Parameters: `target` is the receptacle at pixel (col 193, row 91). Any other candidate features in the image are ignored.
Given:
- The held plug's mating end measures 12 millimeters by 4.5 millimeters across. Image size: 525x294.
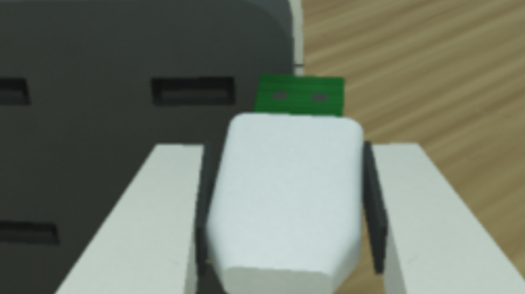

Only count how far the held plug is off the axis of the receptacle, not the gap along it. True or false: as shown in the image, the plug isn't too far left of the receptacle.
True

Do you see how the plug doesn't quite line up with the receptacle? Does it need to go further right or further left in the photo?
It needs to go further left.

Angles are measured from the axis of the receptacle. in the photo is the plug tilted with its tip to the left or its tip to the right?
right

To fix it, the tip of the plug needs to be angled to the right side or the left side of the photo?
It needs to be angled to the left side.

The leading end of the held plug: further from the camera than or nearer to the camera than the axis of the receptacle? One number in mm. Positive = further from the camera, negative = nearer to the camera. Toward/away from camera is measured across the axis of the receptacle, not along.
-3.7

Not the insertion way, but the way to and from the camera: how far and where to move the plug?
3.7 mm farther from the camera

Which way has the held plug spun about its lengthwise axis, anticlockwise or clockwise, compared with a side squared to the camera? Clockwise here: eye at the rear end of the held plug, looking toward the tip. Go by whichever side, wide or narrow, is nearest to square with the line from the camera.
Anticlockwise

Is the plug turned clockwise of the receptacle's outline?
Yes.

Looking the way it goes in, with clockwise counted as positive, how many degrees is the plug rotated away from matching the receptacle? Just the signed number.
+3

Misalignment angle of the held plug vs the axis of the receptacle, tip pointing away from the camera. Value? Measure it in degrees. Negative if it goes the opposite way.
-4

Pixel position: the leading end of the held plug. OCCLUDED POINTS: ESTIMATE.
[302, 87]

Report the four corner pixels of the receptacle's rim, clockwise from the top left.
[149, 77], [234, 76], [236, 105], [153, 106]

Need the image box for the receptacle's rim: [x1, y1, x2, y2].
[149, 76, 236, 106]

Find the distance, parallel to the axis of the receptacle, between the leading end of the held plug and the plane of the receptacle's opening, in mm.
2.0 mm

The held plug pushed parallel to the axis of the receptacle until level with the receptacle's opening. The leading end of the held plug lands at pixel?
[302, 80]
